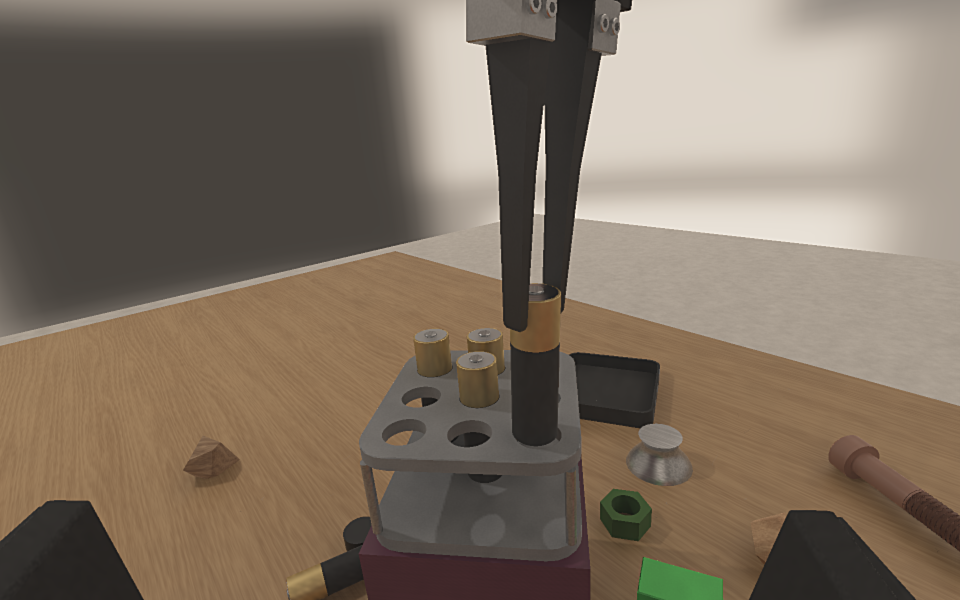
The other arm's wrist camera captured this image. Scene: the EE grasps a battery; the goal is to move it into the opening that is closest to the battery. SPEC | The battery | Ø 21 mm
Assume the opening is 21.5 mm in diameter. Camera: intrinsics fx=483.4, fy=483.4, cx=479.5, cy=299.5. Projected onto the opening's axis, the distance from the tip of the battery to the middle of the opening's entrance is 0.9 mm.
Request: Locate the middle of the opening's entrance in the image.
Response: (538, 434)

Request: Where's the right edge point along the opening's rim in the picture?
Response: (561, 434)

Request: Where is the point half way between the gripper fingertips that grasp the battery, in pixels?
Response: (534, 320)

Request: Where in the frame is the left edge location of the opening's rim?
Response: (514, 434)

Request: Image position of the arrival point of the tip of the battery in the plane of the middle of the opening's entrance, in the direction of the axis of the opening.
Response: (534, 433)

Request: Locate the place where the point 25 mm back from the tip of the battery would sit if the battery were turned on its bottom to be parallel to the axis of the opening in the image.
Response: (532, 384)

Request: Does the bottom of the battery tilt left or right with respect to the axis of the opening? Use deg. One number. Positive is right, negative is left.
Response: -2

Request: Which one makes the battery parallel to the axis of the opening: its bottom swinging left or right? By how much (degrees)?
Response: 2 degrees right

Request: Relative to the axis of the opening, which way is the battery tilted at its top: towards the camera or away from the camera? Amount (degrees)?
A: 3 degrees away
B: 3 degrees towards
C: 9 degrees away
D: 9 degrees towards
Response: B

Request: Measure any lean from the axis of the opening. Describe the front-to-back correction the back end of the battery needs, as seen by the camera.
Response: Leaning away from the camera
